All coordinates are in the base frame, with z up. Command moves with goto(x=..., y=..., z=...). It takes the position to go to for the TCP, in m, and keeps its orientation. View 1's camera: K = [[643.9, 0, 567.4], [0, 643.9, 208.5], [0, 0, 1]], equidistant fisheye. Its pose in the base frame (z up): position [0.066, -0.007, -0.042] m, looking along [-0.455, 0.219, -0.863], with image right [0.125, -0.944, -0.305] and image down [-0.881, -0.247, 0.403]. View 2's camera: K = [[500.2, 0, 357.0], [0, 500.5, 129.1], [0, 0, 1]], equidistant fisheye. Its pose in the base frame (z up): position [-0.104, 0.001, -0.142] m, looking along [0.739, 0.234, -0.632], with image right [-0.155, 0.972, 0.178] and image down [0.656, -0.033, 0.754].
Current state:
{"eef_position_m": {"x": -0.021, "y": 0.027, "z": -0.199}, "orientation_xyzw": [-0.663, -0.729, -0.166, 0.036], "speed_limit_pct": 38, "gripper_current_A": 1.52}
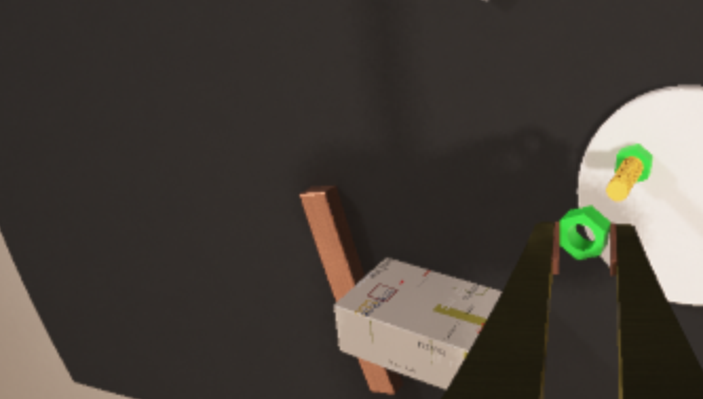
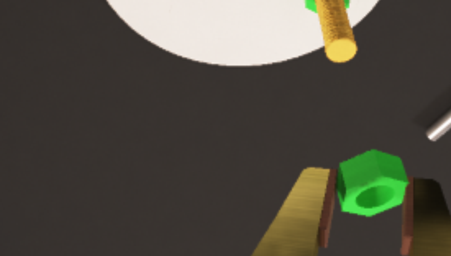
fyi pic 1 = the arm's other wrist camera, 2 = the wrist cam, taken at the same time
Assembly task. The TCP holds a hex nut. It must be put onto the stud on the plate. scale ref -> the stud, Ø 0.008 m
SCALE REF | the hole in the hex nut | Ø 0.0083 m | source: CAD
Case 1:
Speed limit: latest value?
38%
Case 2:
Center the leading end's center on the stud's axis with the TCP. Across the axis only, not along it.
goto(x=-0.024, y=0.027, z=-0.199)
